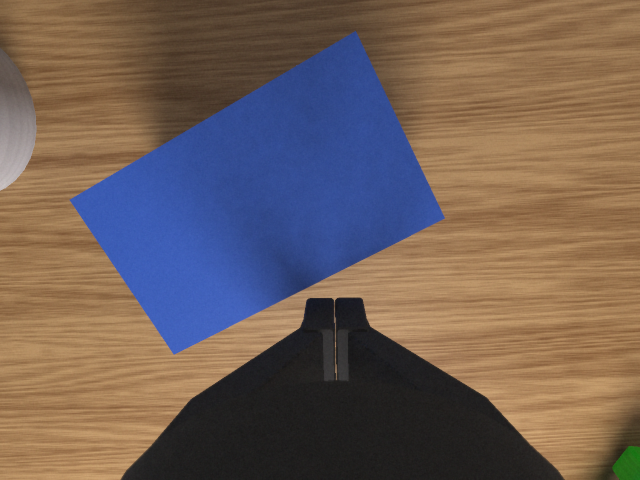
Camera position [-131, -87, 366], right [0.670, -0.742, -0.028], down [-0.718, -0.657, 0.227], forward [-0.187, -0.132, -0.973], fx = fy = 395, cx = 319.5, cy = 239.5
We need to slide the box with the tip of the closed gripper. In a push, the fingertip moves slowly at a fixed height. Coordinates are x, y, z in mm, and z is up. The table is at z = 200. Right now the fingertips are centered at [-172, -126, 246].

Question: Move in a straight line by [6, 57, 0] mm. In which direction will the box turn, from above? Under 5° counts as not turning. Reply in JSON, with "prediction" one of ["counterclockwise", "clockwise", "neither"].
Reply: {"prediction": "clockwise"}
